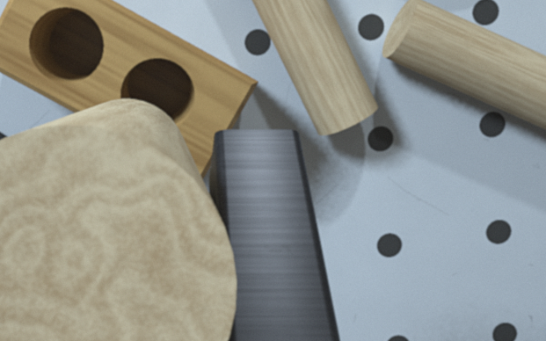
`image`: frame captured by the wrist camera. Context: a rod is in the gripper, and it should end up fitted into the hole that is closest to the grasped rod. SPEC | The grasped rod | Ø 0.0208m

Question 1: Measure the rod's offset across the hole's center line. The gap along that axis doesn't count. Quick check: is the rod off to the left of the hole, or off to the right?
It's off to the left.
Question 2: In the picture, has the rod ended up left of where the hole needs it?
Yes
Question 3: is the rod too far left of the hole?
yes
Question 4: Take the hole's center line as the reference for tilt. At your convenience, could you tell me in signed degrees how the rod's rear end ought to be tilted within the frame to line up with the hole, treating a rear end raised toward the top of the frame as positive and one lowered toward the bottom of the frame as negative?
-4°
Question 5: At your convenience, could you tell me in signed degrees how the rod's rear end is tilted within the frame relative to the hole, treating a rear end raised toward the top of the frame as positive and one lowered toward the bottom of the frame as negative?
+4°
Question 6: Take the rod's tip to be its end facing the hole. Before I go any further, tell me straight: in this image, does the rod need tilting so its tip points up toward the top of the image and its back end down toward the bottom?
Yes
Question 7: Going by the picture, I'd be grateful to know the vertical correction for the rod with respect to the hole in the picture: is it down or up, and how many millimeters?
Up, 3.2 mm
